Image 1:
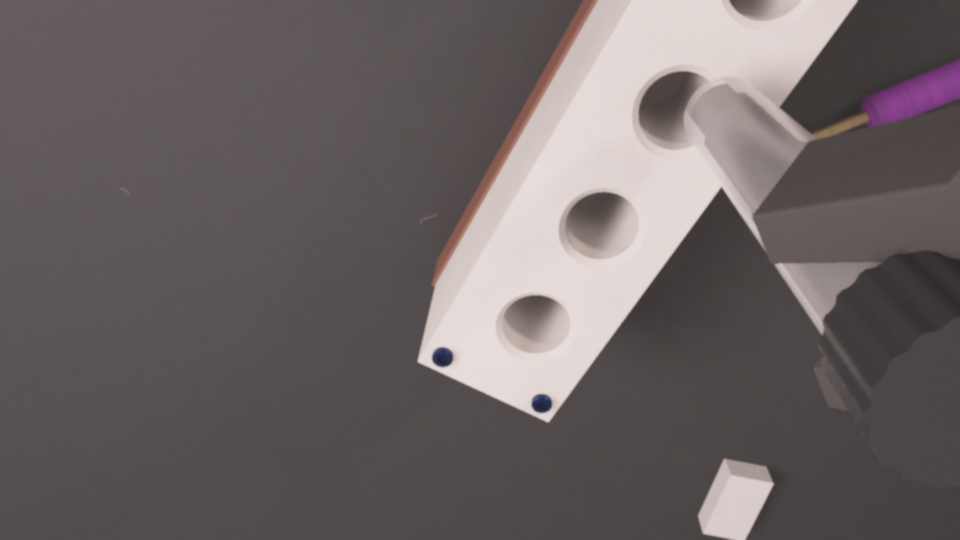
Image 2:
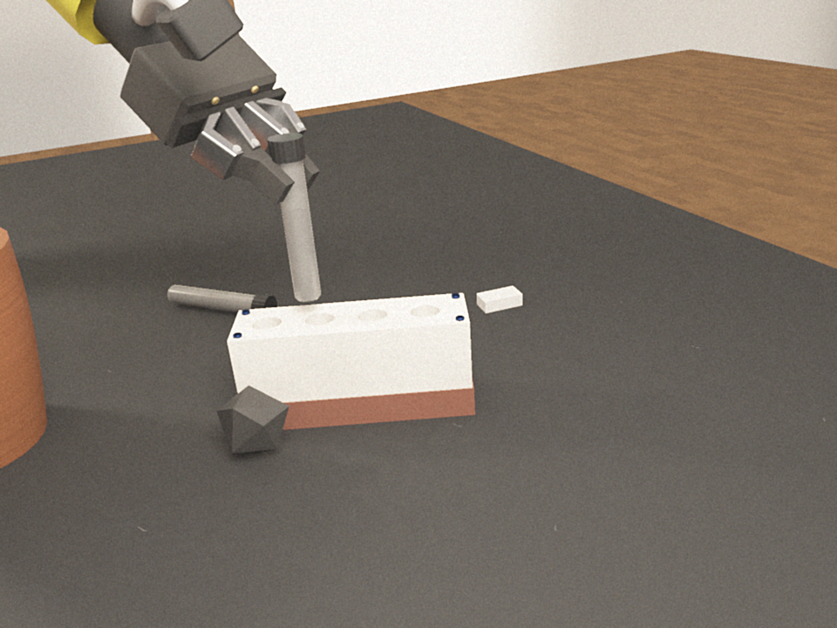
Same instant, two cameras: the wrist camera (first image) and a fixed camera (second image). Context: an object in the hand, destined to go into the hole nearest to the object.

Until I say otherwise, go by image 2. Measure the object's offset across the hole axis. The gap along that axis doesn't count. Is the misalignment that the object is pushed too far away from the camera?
Yes
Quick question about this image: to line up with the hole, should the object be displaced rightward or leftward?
It should be displaced rightward.
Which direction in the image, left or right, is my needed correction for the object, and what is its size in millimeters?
Right, 5.4 mm
